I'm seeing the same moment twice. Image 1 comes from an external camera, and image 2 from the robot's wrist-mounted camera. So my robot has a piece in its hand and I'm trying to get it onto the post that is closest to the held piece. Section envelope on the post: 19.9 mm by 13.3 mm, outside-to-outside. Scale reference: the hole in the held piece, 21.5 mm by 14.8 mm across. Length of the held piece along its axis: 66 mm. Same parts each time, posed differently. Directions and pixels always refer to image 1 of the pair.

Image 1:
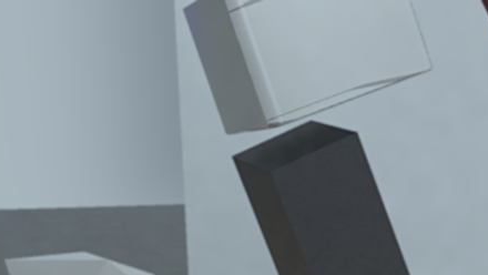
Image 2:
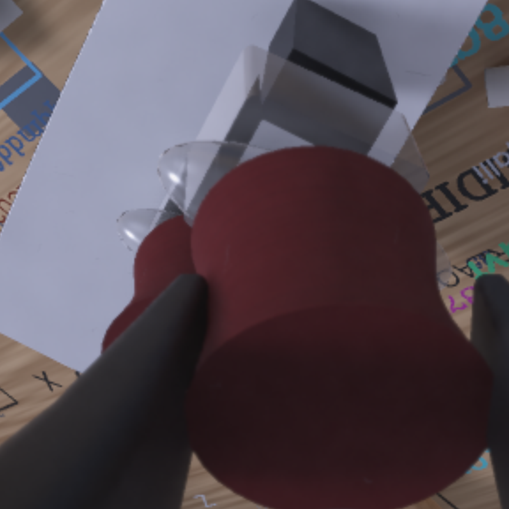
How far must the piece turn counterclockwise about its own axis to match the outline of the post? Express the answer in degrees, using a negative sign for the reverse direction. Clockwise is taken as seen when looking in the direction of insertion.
0
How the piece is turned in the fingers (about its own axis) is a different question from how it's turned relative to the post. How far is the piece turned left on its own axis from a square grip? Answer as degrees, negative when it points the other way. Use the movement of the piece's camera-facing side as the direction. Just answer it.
+29
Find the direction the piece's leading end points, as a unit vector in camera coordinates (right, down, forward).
[0.34, 0.93, 0.13]

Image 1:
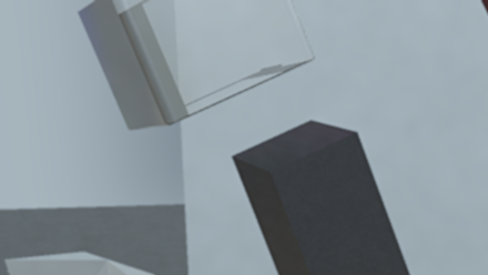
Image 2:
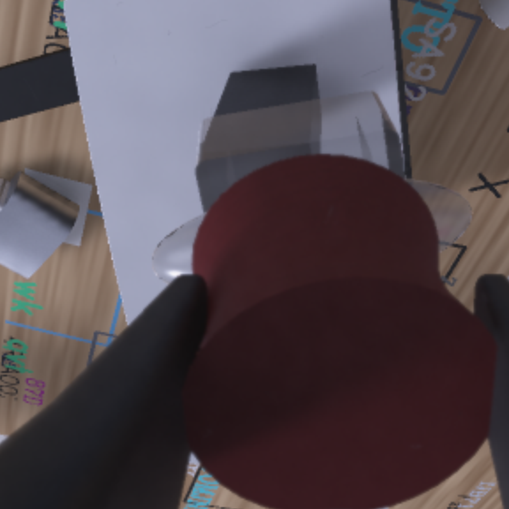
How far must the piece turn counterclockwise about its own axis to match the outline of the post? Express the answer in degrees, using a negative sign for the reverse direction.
-2
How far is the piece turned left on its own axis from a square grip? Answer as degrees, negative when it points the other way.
-8
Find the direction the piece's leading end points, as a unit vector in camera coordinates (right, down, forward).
[0.41, 0.90, 0.16]
